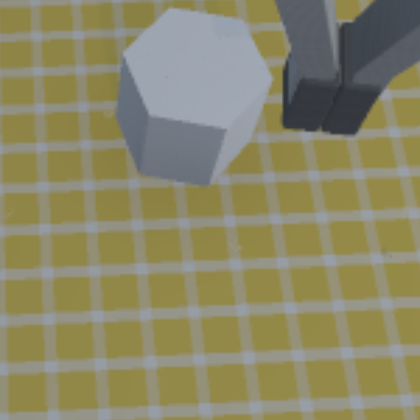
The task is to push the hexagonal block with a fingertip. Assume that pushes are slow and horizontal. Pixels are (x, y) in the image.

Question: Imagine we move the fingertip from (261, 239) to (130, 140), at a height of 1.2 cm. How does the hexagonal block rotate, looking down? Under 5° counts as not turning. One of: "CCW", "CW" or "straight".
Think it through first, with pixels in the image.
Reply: In the image, it goes mostly left.
The center of mass is at (189, 99). Projected to the push's height, it's at (186, 111).
The push's line passes below the center of mass.
Pushing left, below the center of mass, turns it clockwise.
Answer: CW
